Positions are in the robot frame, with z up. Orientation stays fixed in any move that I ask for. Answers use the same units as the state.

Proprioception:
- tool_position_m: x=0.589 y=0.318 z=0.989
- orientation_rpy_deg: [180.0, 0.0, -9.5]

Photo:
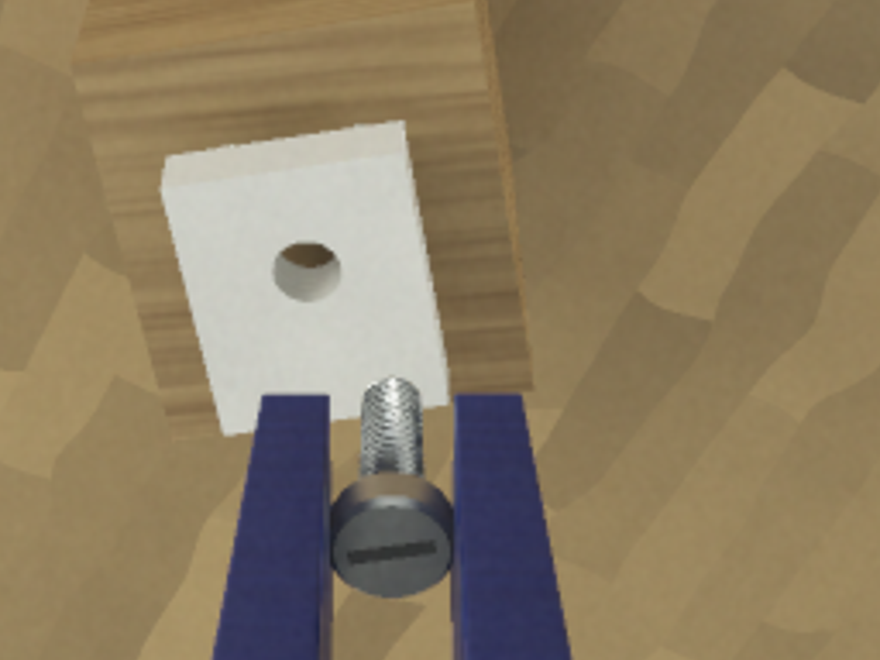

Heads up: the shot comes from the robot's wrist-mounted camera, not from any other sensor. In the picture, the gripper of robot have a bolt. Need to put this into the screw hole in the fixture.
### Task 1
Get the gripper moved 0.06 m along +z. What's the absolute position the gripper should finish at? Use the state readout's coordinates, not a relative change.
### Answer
x=0.589 y=0.318 z=1.049

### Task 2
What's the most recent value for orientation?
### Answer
[180.0, 0.0, -9.5]
